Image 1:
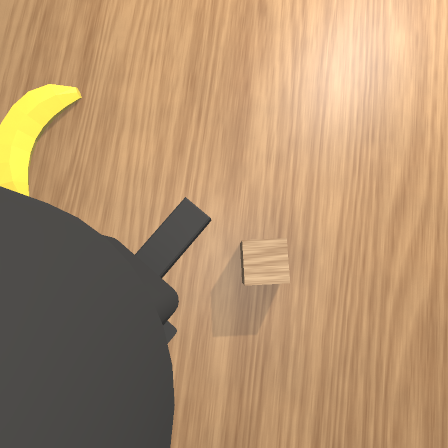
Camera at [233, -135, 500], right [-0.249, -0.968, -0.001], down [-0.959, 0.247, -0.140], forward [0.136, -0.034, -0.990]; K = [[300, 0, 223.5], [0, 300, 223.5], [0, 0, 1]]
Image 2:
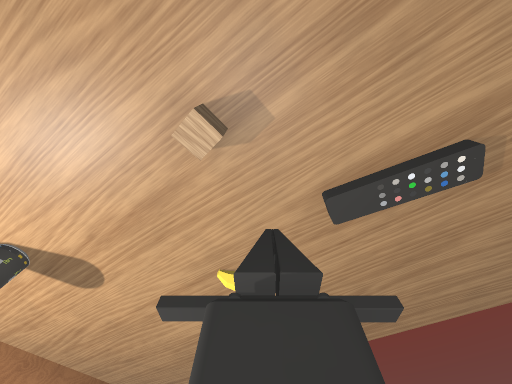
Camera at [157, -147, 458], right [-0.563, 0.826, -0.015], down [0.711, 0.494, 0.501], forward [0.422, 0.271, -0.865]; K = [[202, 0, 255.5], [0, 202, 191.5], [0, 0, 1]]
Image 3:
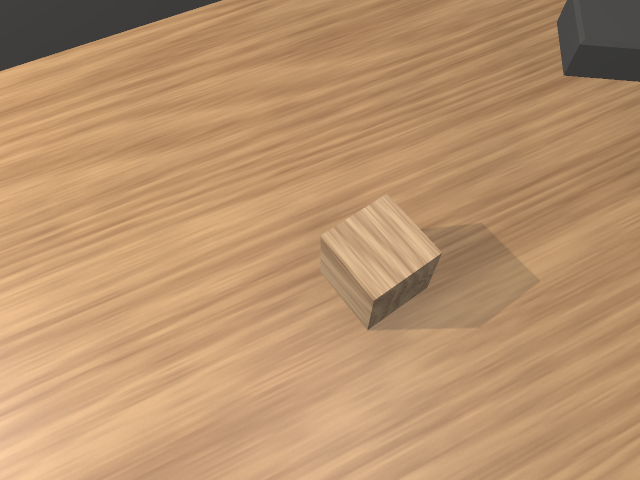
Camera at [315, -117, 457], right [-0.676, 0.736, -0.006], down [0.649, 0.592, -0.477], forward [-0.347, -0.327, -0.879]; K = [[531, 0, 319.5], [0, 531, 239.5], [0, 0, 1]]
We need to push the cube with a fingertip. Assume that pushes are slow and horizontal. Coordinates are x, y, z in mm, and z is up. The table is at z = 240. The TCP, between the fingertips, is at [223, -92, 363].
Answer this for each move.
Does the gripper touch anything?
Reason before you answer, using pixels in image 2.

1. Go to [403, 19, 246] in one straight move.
Path of the gripper's tip: [271, 235] to [256, 283]
Height above the table: 123 mm to 6 mm
After 202 mm, a finger hits the banana at [259, 282].
Answer: Yes.
